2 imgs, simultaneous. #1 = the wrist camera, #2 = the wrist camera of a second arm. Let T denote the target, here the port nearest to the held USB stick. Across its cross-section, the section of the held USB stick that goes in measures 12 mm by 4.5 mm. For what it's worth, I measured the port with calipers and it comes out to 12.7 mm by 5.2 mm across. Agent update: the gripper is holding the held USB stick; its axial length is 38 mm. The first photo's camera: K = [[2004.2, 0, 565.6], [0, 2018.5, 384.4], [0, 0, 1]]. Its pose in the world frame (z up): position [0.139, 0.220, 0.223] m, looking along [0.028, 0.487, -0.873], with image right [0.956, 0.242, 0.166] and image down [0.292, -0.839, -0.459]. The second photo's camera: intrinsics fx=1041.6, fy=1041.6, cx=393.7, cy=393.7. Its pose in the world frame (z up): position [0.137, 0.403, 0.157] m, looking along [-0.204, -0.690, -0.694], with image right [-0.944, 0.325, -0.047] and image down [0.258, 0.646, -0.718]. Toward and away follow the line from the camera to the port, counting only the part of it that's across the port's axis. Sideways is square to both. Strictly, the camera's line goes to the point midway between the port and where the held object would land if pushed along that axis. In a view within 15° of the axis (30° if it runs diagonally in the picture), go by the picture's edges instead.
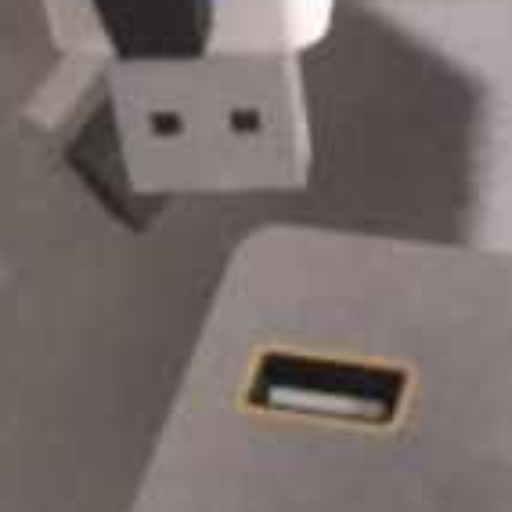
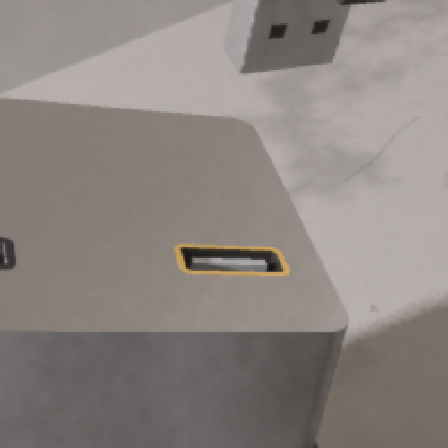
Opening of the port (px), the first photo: (326, 388)
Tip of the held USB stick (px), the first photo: (221, 173)
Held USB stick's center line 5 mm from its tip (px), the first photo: (211, 112)
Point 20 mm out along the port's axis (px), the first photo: (260, 241)
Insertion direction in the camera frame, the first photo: [0.14, 0.53, 0.84]
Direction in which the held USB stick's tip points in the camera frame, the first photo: [0.03, 0.75, 0.66]
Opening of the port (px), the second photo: (232, 260)
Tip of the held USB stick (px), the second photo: (278, 56)
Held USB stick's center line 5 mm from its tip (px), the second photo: (288, 20)
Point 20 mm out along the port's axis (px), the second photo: (259, 115)
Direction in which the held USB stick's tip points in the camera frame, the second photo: [-0.31, 0.53, 0.79]
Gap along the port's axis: 2.74 cm
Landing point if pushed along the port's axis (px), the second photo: (239, 261)
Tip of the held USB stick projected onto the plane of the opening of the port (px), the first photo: (317, 384)
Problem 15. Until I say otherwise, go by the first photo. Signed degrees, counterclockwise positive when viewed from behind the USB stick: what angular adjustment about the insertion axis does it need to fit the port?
-15.9
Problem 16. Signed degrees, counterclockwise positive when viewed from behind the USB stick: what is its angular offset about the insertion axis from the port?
+15.9
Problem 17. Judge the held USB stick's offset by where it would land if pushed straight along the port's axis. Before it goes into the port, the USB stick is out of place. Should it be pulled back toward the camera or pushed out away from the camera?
Pulled back
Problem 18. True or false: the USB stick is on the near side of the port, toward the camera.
False
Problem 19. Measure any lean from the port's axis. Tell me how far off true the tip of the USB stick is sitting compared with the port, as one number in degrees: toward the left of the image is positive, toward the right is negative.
12.2°
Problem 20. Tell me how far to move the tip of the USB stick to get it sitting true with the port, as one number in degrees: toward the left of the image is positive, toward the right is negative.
-12.2°
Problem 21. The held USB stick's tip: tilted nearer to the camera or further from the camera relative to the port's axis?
Nearer
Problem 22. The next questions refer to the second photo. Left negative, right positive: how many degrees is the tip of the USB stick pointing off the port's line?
-3.9°
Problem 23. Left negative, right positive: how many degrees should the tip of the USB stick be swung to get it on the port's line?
3.9°
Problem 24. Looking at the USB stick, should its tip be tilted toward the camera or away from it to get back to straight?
toward
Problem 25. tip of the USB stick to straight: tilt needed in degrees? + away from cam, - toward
-17.4°
